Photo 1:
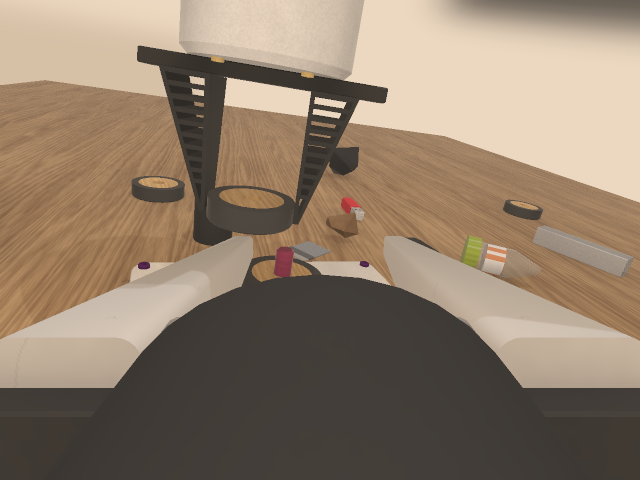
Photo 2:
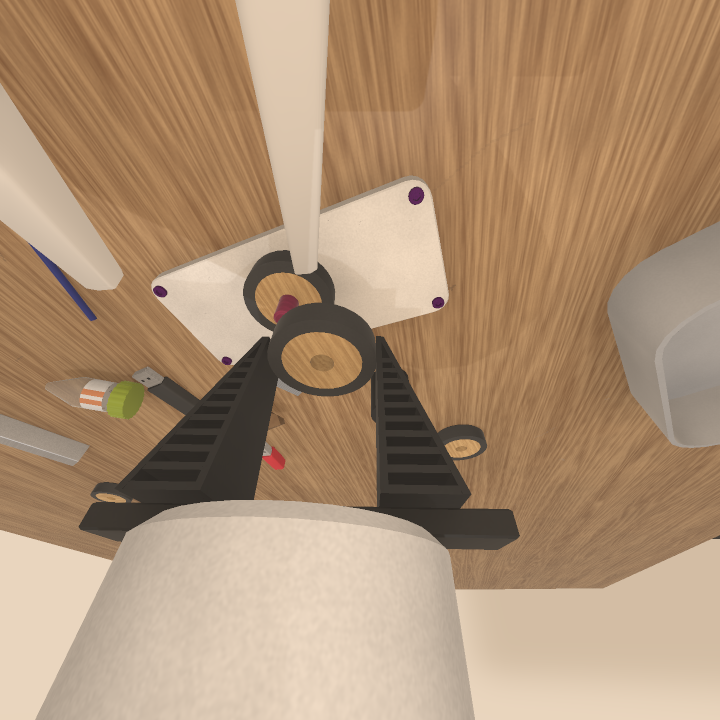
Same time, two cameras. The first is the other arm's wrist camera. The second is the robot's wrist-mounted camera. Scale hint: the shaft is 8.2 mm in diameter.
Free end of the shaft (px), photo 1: x=285, y=249
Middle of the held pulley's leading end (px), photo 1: x=250, y=219
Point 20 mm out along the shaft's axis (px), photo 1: x=291, y=208
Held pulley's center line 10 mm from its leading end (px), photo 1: x=252, y=198
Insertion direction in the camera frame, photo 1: [-0.15, 0.92, 0.36]
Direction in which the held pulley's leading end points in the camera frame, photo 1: [-0.15, 0.92, 0.36]
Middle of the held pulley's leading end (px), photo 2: x=325, y=344
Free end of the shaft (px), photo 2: x=283, y=320
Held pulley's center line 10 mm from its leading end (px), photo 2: x=322, y=362
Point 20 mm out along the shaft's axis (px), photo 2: x=271, y=354
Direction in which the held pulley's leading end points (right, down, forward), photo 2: [0.02, -0.71, 0.71]
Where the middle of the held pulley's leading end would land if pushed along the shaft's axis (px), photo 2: x=327, y=326
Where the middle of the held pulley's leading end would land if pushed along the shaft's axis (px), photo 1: x=247, y=241
